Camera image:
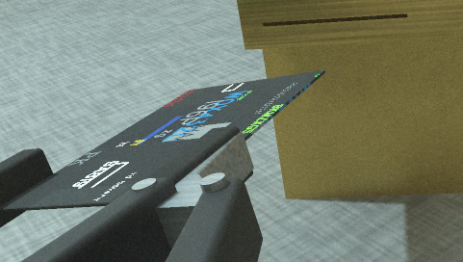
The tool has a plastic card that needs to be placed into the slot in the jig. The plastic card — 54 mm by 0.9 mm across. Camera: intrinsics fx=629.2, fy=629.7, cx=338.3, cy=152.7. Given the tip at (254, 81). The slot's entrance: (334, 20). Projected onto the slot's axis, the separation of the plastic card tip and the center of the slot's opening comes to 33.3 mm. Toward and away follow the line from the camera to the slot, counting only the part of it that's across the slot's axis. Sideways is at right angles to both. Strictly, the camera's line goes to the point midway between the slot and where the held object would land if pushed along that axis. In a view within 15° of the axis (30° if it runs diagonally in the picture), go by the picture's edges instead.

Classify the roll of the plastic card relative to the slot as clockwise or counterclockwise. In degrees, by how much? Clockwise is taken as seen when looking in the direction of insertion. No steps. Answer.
counterclockwise, 11°
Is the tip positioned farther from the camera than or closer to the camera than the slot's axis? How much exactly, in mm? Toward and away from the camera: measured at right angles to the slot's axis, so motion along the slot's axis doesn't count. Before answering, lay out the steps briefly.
Tip at (254, 81), slot at (334, 20)
Gap along the axis ≈ 33.3 mm
Pushed straight in, it lands at (270, 46)
Its miss has a component of 47.2 px farther from the camera
Scale that way ≈ 2.49 px/mm
Offset = 47.2 / 2.49 = 19.0 mm
=> farther, 19.0 mm
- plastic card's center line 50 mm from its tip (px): (169, 141)
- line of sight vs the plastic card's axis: 34°
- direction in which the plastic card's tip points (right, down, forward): [0.35, -0.42, 0.84]
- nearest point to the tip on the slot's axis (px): (326, 52)
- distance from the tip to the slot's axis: 27.2 mm
